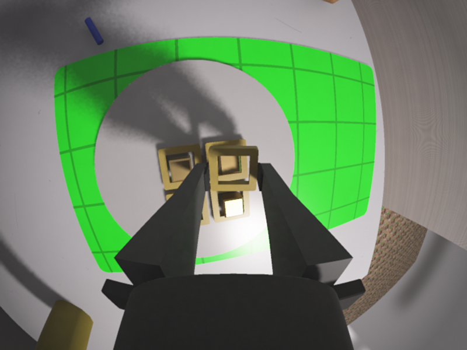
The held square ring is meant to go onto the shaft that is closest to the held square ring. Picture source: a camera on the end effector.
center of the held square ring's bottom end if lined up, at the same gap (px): (233,166)
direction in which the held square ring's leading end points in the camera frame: [0.00, -0.49, 0.87]
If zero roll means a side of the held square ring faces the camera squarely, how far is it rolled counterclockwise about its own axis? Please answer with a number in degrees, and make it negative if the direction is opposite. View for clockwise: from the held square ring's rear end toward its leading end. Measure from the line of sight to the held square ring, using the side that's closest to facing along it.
0
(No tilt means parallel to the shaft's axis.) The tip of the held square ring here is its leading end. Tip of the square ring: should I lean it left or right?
Left.
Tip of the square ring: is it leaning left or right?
Right.
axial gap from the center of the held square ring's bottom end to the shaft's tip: 9 mm
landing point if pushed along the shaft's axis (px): (230,164)
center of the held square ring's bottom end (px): (233,167)
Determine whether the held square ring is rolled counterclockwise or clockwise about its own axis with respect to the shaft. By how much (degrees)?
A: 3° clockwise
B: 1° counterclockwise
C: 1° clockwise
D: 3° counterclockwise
A
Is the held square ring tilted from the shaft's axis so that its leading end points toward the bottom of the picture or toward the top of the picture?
up
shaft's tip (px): (230,163)
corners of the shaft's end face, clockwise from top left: (220,155), (238,153), (239,171), (222,173)
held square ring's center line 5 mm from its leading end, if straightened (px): (235,168)
